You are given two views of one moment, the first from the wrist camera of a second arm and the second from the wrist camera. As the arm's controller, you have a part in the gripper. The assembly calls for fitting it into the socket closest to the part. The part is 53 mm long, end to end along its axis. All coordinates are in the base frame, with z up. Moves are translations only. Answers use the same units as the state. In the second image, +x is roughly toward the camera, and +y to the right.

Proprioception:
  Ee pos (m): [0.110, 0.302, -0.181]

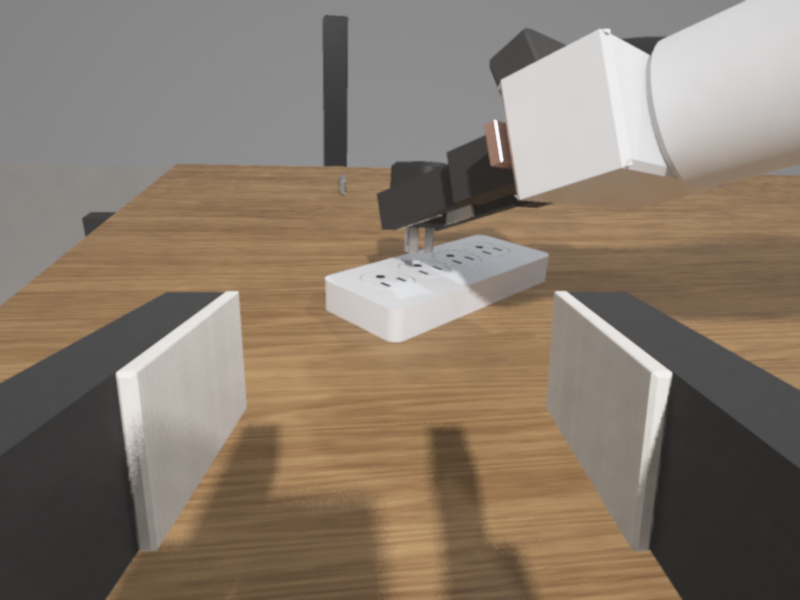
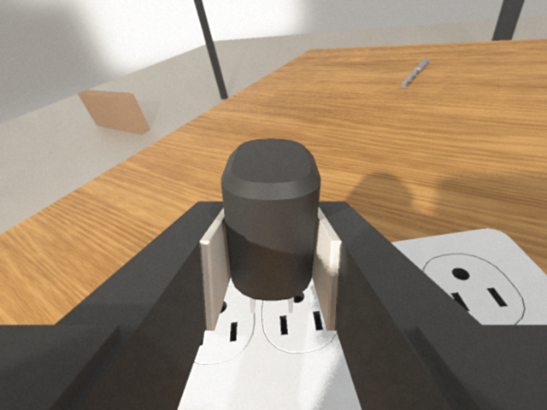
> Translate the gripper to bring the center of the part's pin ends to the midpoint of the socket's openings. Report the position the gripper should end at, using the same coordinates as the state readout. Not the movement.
[0.111, 0.311, -0.193]
